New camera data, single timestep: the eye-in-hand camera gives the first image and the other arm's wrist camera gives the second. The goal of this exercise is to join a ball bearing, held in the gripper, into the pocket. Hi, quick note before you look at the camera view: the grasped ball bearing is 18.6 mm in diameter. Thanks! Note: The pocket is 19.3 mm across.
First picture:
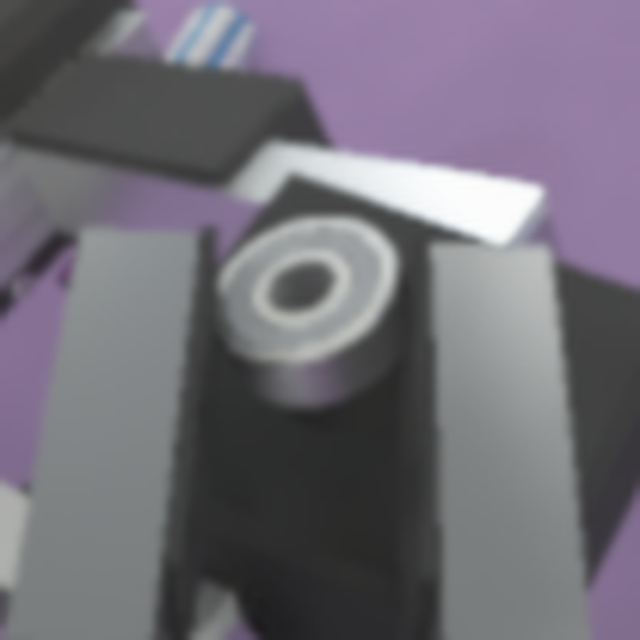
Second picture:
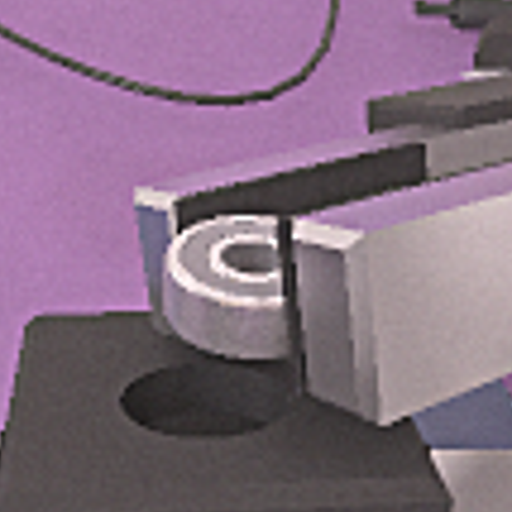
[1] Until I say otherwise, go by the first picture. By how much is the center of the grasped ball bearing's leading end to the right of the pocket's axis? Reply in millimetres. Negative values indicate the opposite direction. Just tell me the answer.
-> -3

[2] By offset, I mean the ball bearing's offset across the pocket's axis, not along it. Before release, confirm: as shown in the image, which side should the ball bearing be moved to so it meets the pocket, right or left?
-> Right

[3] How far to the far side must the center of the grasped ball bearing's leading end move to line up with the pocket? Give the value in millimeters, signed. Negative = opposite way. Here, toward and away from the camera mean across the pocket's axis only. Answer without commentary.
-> 4

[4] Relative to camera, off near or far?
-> Near

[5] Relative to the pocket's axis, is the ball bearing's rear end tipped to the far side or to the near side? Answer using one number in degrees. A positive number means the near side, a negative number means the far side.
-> -6

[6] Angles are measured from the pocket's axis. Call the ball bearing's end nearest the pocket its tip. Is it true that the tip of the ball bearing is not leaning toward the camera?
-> No

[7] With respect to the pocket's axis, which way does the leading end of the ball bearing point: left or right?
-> Right

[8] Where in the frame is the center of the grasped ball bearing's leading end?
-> (322, 330)

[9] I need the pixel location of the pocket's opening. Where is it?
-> (353, 357)

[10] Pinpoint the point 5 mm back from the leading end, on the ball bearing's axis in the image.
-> (306, 297)

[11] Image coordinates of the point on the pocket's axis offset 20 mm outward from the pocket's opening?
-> (335, 232)

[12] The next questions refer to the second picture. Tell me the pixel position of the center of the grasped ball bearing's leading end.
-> (249, 308)

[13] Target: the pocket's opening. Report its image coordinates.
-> (205, 398)

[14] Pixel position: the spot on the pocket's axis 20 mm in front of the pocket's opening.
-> (204, 228)

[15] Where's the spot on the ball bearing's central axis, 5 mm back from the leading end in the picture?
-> (252, 269)

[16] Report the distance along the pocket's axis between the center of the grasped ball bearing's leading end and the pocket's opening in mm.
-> 11 mm

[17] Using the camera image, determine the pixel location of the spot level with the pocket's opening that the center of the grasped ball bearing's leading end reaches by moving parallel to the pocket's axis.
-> (248, 395)

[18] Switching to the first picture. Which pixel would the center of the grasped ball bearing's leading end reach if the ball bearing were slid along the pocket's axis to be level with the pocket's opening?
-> (332, 393)
